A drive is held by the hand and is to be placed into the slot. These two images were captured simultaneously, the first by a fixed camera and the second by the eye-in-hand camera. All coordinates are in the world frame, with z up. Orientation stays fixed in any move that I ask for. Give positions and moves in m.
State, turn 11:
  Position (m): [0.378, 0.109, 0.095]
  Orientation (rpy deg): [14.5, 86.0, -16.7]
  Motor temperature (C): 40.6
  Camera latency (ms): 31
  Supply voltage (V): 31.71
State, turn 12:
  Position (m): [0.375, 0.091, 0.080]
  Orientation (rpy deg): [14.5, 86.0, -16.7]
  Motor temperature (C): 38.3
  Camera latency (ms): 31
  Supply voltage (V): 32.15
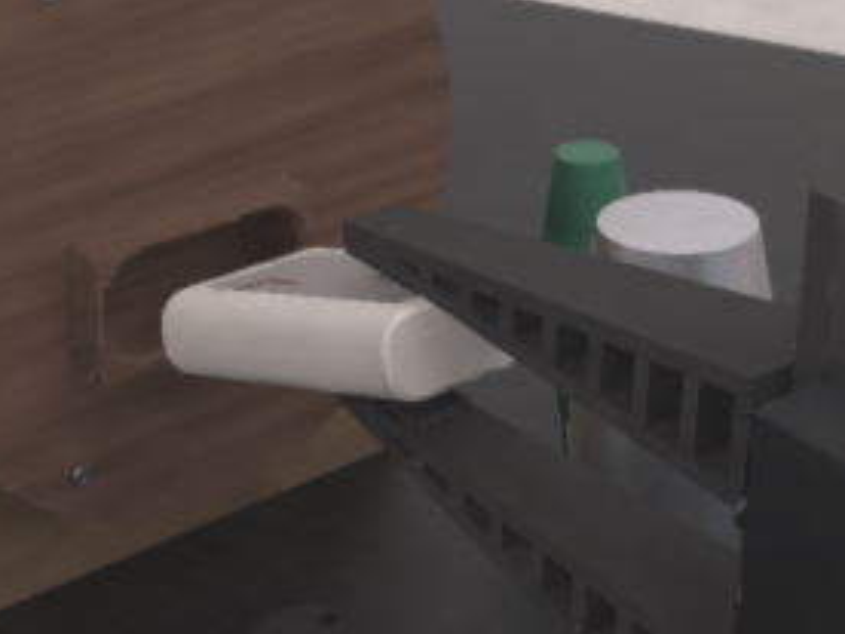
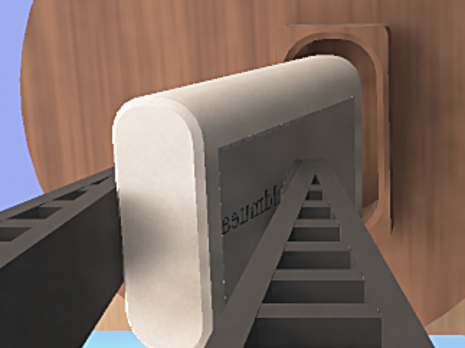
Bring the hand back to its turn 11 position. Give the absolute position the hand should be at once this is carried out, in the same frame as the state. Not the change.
[0.378, 0.109, 0.095]
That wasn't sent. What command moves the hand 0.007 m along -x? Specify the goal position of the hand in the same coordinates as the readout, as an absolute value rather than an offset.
[0.368, 0.091, 0.080]
